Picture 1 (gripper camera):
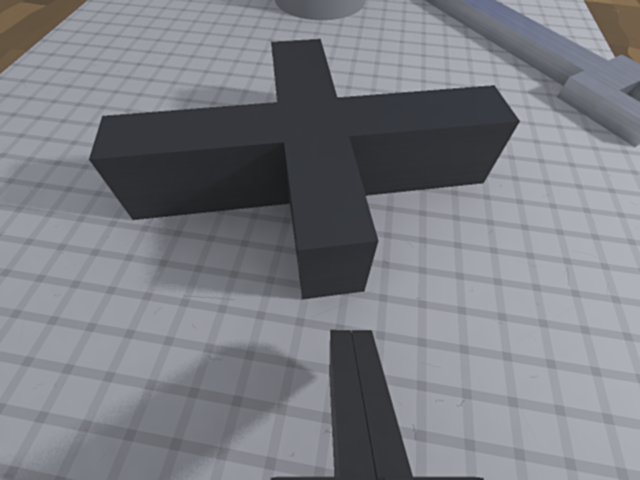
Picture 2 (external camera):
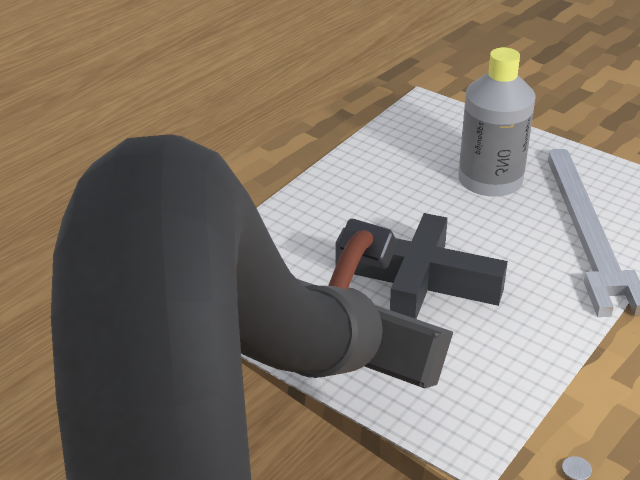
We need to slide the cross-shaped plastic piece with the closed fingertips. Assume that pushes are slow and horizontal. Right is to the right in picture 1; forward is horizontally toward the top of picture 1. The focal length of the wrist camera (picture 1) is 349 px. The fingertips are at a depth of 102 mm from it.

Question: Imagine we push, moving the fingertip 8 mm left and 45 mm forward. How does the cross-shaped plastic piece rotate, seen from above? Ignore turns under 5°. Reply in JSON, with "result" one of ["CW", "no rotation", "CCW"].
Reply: {"result": "no rotation"}

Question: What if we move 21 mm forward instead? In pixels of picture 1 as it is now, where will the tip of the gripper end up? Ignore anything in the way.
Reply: [345, 285]

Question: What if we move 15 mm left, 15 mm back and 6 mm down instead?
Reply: [298, 407]

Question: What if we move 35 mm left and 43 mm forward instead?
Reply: [248, 227]
